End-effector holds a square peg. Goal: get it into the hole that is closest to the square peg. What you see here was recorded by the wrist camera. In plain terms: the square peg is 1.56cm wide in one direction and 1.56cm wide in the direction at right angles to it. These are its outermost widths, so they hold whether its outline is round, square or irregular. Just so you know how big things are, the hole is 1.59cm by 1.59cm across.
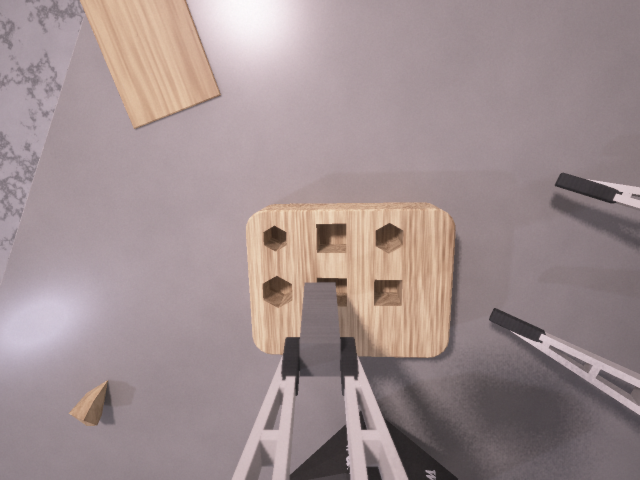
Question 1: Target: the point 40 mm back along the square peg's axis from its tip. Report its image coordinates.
(320, 344)

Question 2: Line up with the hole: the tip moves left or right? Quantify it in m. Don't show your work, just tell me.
right, 0.0060 m

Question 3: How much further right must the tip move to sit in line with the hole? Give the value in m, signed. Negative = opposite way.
0.0060

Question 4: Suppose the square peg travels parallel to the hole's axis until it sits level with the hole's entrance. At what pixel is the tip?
(321, 289)

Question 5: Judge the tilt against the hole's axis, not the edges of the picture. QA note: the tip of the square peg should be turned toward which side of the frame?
Right

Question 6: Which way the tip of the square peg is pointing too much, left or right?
It points too much to the left.

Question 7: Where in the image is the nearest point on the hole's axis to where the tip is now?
(331, 299)

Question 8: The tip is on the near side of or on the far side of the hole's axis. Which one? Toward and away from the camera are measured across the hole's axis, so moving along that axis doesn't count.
near side

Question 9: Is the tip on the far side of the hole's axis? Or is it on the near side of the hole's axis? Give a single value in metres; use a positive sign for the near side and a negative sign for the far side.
0.0009

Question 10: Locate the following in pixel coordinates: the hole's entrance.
(332, 292)

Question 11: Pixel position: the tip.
(320, 295)

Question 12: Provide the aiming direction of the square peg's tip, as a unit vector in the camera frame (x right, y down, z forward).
[0.00, -0.35, 0.94]

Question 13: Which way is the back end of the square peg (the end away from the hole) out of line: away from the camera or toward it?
Away from the camera

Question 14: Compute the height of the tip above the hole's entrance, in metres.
0.0101 m
